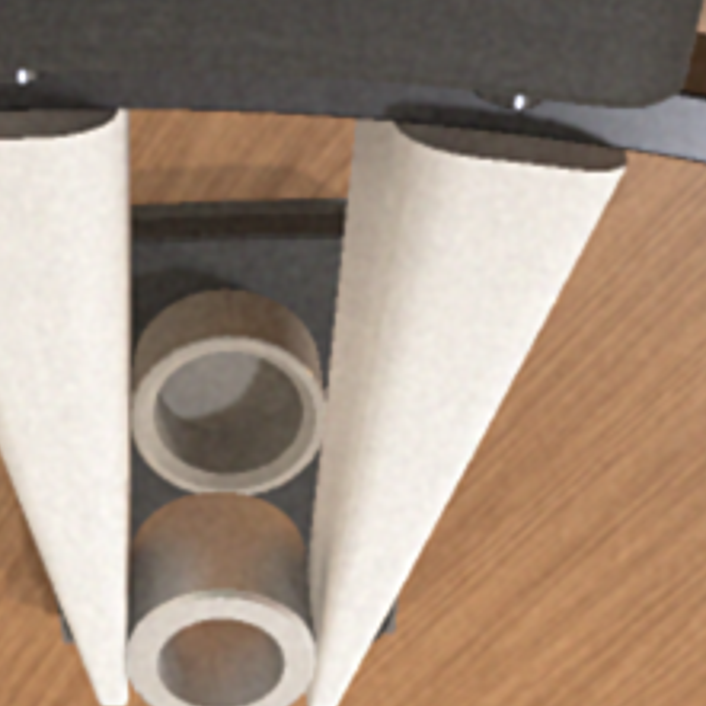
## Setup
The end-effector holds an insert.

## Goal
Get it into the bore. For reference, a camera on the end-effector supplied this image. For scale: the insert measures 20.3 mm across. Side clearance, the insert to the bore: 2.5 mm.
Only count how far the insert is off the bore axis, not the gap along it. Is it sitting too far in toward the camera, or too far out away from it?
Too far in toward the camera
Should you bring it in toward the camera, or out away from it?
Out away from it
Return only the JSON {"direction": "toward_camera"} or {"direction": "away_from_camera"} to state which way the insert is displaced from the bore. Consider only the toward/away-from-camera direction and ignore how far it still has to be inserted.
{"direction": "toward_camera"}
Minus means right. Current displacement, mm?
2.1 mm
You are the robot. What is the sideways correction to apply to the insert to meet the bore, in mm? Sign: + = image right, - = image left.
+2.1 mm
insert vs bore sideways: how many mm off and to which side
2.1 mm, left
